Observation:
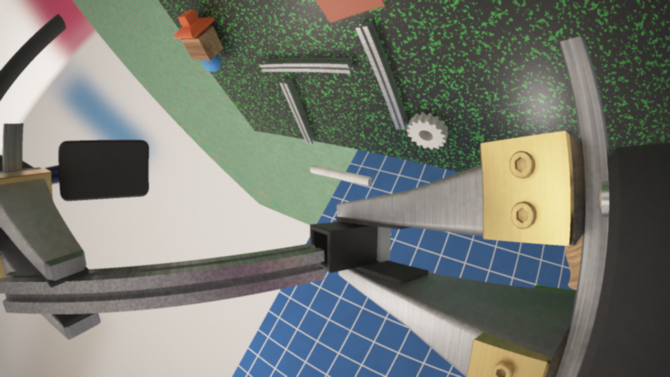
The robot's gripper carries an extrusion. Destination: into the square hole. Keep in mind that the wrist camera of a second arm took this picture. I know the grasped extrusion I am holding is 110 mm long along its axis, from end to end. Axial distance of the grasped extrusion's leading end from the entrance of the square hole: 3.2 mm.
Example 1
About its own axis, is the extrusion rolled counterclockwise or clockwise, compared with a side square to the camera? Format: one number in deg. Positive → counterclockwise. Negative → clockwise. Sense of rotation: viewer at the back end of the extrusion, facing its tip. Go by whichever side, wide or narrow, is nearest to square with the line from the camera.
-22
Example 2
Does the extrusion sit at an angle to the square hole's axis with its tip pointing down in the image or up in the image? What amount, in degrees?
Up, 2 deg
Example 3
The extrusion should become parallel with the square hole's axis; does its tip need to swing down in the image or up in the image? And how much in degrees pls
Down, 2 deg
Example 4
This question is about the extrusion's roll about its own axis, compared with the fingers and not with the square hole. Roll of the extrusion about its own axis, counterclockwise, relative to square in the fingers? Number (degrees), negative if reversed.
+8
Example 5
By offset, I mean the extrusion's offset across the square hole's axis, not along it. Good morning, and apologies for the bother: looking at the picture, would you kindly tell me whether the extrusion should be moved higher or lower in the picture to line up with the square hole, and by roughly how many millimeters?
Higher, by 4.4 mm
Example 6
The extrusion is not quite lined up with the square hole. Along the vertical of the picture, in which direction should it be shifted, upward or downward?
Upward
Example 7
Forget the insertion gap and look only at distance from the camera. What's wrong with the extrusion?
Too close to the camera.
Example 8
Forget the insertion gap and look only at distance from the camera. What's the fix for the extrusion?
Move it away from the camera.
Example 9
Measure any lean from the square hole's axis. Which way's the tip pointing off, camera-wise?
Toward the camera.
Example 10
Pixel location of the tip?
[317, 260]
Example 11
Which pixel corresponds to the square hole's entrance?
[319, 247]
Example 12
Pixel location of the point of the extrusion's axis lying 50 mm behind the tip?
[165, 284]
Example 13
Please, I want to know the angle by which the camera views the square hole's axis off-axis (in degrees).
62 deg
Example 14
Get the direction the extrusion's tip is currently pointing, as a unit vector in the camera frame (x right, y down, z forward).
[0.86, -0.07, 0.51]
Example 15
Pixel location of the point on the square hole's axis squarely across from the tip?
[310, 248]
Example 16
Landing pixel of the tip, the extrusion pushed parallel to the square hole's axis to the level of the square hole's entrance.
[325, 259]
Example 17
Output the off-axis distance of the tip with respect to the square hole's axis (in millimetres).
5.6 mm
